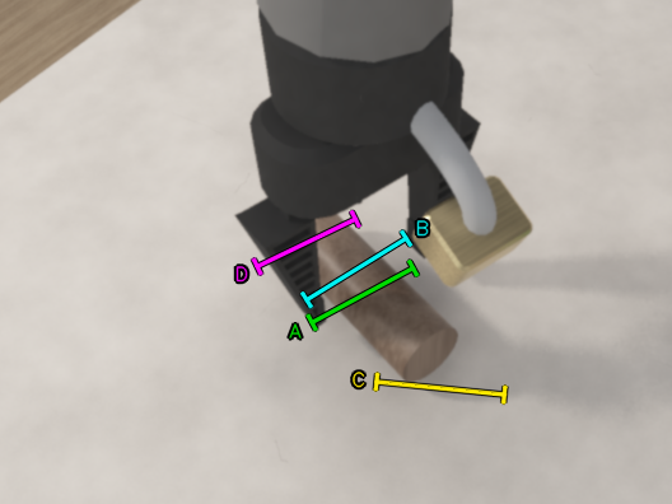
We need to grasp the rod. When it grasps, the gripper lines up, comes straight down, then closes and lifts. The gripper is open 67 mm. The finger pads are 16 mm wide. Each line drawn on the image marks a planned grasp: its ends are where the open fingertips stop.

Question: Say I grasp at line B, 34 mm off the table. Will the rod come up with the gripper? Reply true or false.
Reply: false
